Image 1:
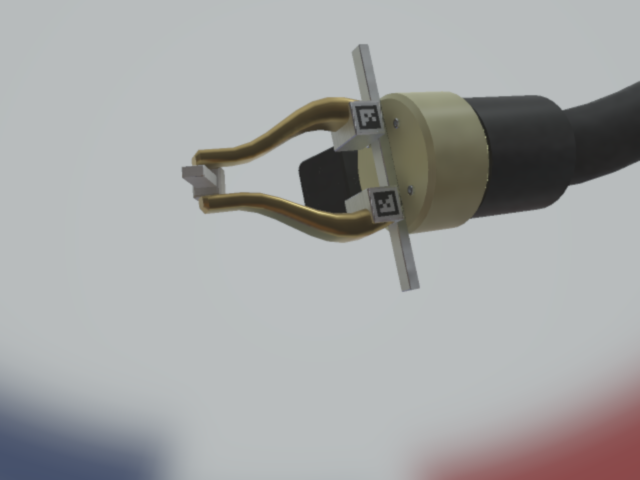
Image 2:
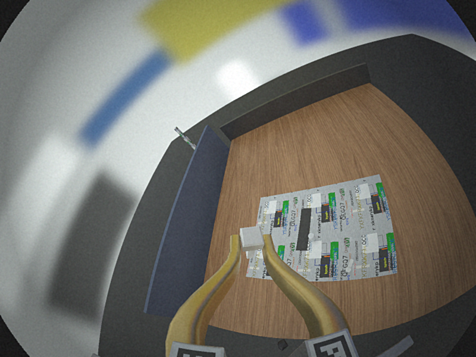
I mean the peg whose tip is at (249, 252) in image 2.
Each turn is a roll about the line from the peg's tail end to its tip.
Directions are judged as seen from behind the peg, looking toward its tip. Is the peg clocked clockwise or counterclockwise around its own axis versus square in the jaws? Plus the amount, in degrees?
counterclockwise, 7°
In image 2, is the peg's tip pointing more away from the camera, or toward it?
away
